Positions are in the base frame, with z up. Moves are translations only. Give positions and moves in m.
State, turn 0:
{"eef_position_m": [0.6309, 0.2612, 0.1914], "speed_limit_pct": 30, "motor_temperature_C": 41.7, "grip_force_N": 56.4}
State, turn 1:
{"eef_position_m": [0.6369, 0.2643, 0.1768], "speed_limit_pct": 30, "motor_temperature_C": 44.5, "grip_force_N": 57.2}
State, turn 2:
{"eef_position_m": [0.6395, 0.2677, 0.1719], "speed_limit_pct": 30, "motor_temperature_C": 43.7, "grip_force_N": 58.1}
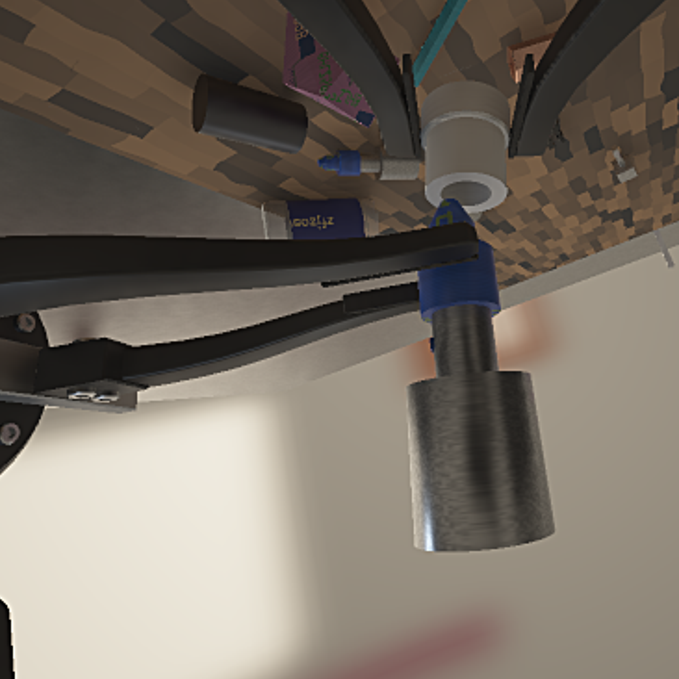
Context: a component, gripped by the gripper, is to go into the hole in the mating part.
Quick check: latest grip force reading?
58.1 N
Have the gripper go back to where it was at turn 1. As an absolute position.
[0.6369, 0.2643, 0.1768]
